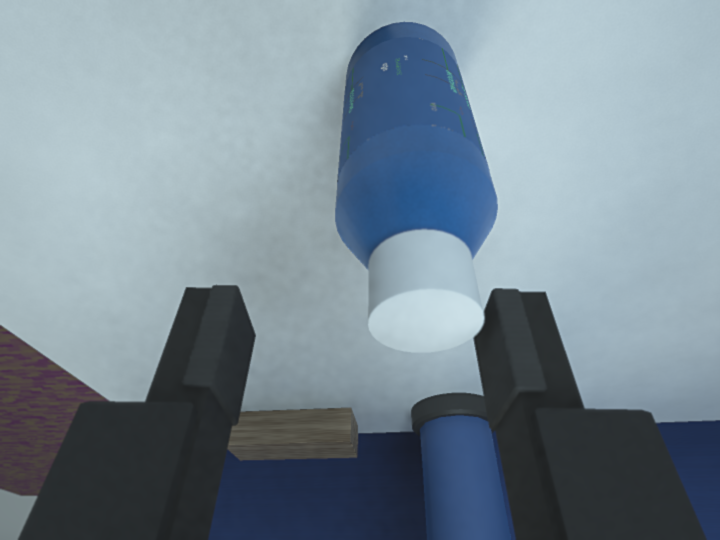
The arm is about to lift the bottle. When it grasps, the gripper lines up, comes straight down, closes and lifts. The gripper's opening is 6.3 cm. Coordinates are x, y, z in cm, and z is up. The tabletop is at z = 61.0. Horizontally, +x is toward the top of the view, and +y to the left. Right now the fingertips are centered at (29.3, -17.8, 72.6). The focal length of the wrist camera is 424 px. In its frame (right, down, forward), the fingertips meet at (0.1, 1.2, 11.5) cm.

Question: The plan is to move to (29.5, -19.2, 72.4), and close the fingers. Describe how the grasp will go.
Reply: It's held firmly, and lifts cleanly.

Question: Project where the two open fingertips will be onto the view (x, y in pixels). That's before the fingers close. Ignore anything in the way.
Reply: (302, 300) and (536, 303)
